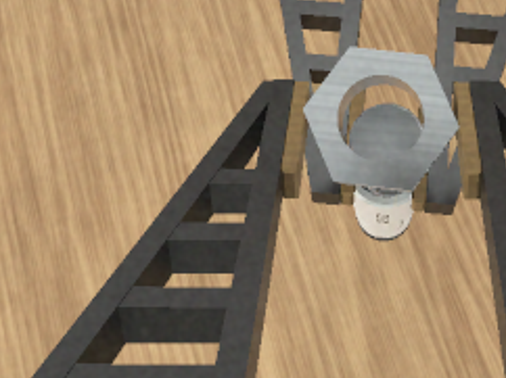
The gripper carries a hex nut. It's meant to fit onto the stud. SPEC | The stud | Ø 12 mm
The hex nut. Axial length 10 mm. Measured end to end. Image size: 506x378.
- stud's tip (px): (386, 140)
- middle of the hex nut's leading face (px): (383, 124)
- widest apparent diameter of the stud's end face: 75 px
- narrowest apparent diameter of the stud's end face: 74 px
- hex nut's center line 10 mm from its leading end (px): (380, 118)
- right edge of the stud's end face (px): (424, 140)
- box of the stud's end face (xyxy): [349, 103, 424, 177]
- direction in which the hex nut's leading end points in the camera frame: [0.05, 0.11, 0.99]
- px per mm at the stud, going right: 6.6
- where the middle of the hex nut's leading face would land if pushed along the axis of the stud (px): (383, 126)
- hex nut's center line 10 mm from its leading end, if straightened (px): (383, 111)

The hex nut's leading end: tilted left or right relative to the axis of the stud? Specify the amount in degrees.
right, 2°

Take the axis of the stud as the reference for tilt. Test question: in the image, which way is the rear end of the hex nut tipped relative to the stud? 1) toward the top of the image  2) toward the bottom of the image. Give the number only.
2

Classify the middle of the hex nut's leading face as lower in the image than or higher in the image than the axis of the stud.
higher
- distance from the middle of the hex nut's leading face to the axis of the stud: 2.3 mm
